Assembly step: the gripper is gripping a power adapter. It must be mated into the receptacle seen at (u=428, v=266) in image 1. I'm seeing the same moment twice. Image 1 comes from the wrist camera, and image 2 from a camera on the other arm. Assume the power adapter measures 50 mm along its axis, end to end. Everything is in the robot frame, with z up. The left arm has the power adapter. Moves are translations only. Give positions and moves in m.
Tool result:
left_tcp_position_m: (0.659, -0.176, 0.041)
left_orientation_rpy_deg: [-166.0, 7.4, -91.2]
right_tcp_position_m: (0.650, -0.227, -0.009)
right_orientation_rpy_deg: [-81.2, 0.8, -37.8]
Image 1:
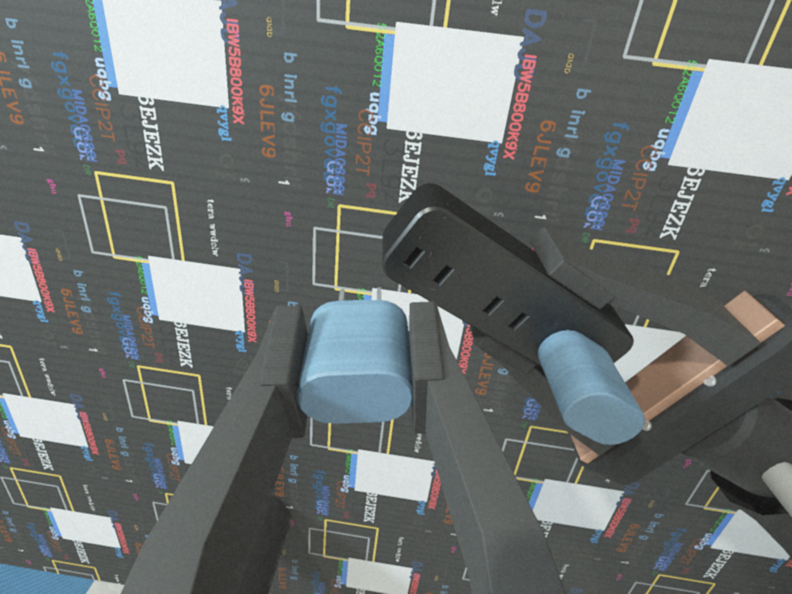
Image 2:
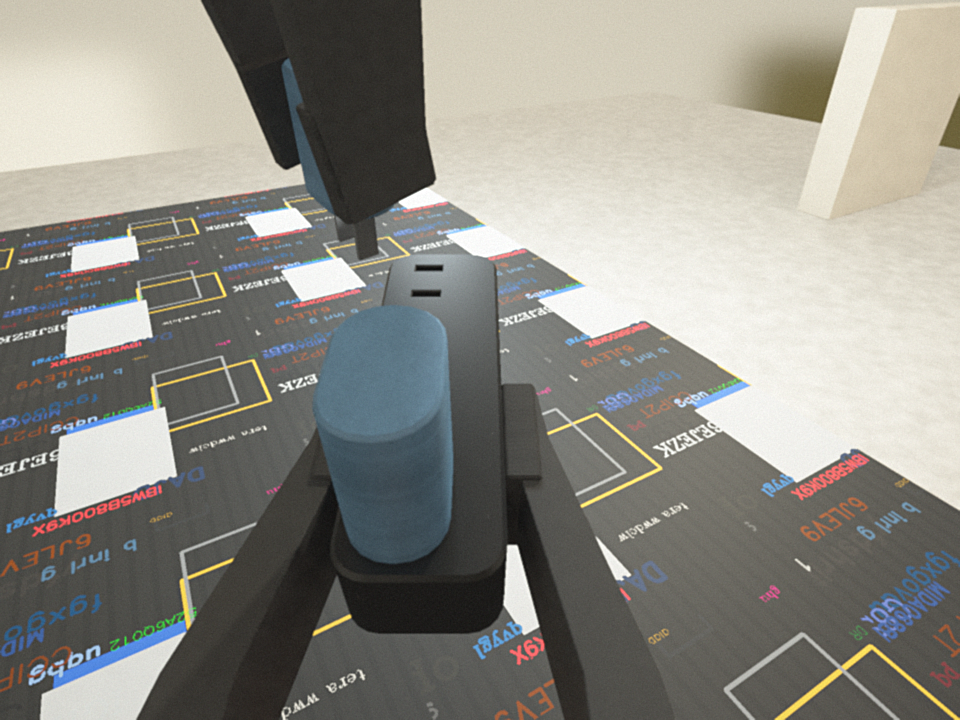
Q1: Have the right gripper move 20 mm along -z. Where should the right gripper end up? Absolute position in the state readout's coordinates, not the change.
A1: (0.650, -0.227, -0.029)
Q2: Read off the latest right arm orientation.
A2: [-81.2, 0.8, -37.8]
